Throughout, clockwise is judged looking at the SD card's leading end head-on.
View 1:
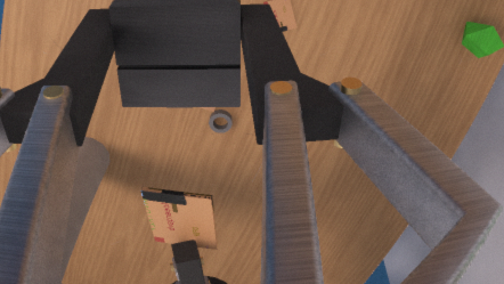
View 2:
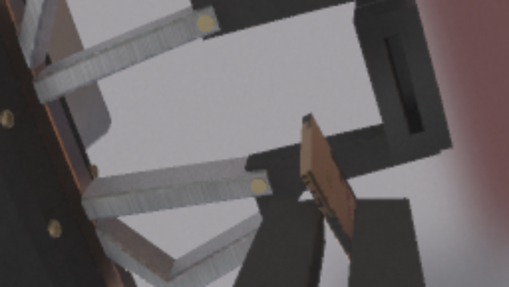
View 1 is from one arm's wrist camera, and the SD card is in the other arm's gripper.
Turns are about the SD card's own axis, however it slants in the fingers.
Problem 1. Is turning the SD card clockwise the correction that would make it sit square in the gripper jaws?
no
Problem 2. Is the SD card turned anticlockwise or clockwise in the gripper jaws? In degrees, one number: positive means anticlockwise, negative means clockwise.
-23.9
